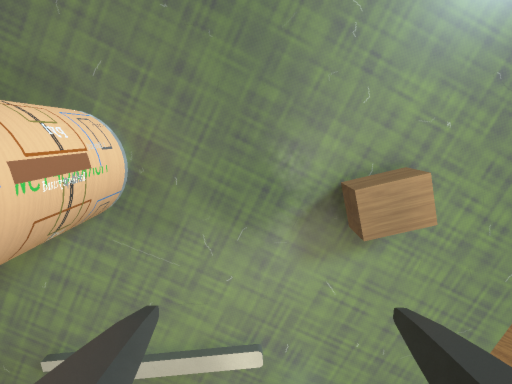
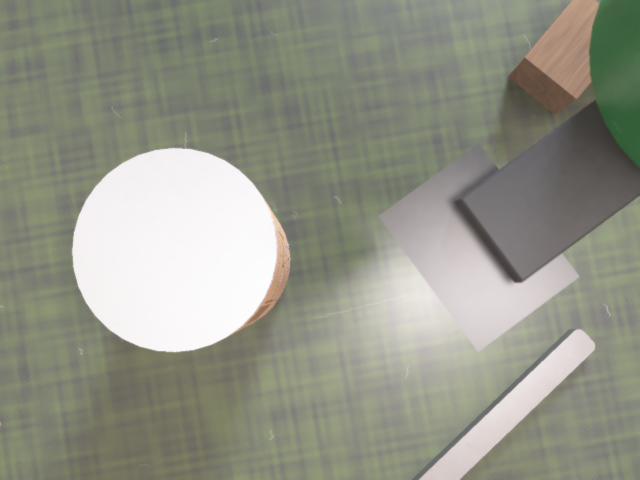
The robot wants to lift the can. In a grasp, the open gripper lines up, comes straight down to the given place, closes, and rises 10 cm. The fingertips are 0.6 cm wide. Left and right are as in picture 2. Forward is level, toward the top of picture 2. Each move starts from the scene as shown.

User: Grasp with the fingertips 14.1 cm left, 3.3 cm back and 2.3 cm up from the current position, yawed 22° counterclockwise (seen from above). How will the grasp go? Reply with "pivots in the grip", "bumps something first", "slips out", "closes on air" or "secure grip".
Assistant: secure grip

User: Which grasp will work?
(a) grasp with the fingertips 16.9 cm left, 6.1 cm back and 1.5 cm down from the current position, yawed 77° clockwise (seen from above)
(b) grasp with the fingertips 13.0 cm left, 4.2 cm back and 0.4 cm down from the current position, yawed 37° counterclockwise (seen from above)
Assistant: (b)

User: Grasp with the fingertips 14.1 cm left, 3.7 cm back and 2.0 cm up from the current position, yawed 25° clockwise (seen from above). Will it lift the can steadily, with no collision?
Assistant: Yes

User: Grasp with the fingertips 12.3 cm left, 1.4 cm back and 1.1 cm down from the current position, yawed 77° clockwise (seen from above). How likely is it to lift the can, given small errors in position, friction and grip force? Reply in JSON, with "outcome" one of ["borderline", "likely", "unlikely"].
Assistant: {"outcome": "borderline"}

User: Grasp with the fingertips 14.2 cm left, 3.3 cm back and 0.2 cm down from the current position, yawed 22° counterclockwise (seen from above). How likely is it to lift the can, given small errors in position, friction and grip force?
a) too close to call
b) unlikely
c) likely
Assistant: c

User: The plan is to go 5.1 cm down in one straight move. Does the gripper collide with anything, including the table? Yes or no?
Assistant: No

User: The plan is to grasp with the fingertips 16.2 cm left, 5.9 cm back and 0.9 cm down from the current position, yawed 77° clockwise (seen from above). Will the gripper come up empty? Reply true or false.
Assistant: true

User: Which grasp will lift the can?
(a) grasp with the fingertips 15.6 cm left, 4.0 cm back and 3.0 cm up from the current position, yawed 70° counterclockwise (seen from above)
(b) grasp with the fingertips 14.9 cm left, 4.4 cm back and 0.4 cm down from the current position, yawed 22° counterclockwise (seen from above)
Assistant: (b)

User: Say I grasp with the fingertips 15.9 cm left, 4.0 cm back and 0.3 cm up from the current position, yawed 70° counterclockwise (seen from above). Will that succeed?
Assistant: Yes.
